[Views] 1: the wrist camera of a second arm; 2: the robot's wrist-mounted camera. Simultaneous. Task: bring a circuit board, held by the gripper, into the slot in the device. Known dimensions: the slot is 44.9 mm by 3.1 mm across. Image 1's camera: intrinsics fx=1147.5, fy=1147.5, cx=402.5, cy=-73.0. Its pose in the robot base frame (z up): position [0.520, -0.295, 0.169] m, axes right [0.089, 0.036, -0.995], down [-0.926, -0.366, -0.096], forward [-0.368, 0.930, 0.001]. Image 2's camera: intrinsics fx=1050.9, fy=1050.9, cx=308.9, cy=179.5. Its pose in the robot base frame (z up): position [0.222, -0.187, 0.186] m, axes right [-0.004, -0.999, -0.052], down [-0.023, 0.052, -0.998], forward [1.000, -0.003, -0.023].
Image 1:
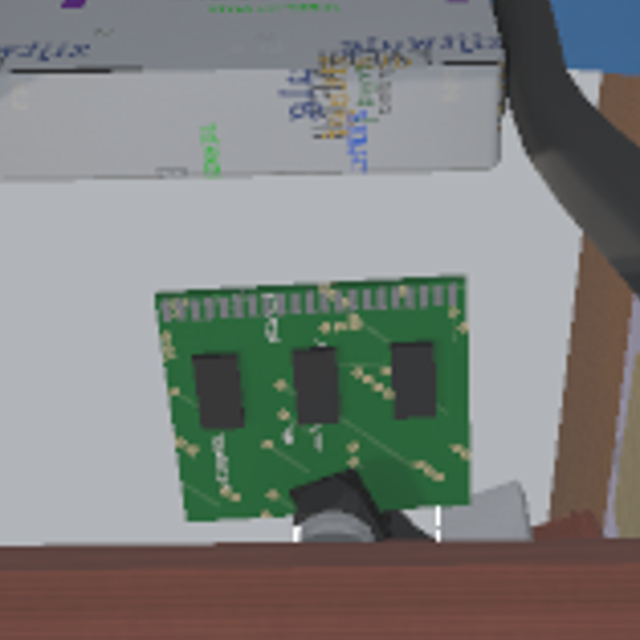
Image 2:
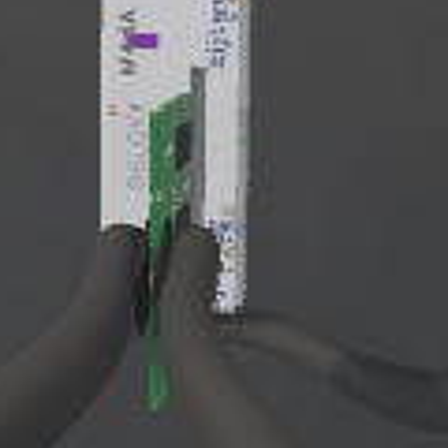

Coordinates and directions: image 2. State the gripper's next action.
Swing the circuit board's tail end 2° up in the image, pivoting on its leading end. Move the circuit board 4 mm up in the image. Then push it straight in.
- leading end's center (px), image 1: [311, 286]
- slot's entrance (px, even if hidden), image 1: [277, 141]
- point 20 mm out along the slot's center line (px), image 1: [282, 266]
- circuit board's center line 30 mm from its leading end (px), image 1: [324, 450]
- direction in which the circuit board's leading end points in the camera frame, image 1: [-0.04, -0.93, -0.37]
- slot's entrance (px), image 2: [197, 177]
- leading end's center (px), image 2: [185, 211]
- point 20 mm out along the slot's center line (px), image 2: [186, 188]
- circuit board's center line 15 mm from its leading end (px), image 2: [176, 227]
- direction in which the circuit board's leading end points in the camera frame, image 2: [-0.01, -0.15, 0.99]
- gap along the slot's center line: 23 mm
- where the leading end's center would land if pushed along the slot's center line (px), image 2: [198, 195]
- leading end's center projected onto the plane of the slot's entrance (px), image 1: [306, 141]

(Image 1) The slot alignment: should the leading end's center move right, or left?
left

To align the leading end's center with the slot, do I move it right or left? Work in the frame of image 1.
left
